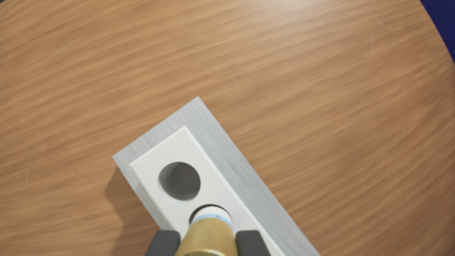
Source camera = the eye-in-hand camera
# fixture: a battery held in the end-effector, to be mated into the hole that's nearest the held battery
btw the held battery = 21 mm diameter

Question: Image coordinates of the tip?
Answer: [212, 225]

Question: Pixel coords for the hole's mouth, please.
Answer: [210, 224]

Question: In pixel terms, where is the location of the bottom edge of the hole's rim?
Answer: [210, 244]

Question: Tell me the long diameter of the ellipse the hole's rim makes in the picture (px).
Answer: 44

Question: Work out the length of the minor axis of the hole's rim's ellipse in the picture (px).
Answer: 41

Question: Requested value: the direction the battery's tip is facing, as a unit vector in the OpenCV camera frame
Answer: [0.05, 0.29, 0.96]

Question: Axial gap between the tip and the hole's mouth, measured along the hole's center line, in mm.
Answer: Hard to tell from nearly end-on: about 0 to 4 mm. A look from the side would help.

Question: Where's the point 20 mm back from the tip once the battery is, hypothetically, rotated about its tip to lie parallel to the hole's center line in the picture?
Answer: [212, 235]

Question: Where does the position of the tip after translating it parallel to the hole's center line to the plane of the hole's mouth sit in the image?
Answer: [212, 224]

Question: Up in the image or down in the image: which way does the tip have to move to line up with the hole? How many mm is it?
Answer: 0.0 mm
